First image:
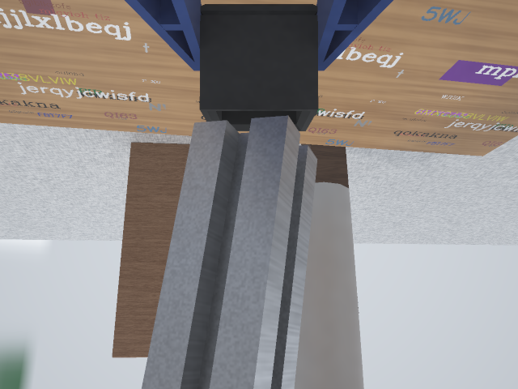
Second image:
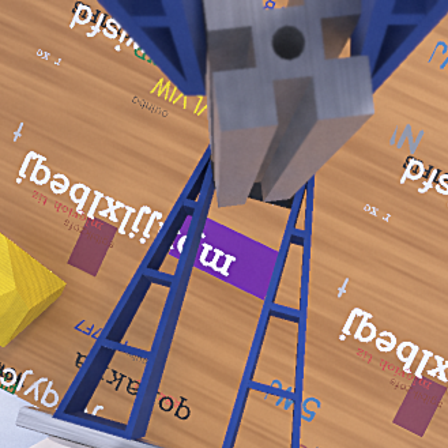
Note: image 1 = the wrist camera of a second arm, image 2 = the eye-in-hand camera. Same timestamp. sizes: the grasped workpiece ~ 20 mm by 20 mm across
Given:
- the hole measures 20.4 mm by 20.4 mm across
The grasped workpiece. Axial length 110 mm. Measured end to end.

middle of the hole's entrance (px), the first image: (259, 121)
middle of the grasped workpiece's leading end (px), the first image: (258, 141)
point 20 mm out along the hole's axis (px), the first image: (259, 202)
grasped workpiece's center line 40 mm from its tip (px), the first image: (229, 340)
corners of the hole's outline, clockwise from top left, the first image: (213, 112), (304, 112), (296, 129), (221, 129)
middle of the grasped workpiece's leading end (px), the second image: (249, 166)
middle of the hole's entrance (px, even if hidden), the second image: (265, 128)
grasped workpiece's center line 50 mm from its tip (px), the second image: (260, 132)
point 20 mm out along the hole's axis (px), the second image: (265, 92)
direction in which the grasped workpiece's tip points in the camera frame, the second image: [-0.06, -0.07, 1.00]
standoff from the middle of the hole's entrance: 7.6 mm
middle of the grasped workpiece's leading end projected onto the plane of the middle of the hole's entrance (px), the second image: (249, 178)
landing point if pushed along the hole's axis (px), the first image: (258, 105)
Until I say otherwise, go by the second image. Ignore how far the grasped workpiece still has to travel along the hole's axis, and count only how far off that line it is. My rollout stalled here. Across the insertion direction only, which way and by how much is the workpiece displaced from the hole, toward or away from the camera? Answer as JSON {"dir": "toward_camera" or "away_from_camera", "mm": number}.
{"dir": "toward_camera", "mm": 15.6}
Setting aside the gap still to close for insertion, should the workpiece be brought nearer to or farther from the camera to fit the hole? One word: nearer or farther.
farther
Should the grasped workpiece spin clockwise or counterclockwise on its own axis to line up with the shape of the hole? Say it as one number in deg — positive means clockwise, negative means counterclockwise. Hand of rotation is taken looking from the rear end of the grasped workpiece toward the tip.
24
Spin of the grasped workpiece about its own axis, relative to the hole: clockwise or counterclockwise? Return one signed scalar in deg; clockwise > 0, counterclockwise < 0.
-24
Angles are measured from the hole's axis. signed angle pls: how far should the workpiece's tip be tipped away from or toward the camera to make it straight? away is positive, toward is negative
-17°
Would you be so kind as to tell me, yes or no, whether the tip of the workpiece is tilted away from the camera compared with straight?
Yes
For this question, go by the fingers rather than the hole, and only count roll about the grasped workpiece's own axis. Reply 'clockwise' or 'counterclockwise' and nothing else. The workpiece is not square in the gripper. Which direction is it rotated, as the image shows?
counterclockwise
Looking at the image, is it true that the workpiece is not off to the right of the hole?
Yes
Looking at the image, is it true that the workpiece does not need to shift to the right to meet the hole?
No
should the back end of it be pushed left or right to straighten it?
left
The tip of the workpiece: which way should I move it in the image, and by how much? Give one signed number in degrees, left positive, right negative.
-3°
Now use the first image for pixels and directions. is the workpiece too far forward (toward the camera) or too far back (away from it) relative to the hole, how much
too far forward, 16.3 mm
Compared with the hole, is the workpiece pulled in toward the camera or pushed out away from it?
Pulled in
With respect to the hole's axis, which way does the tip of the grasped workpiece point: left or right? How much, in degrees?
right, 8°
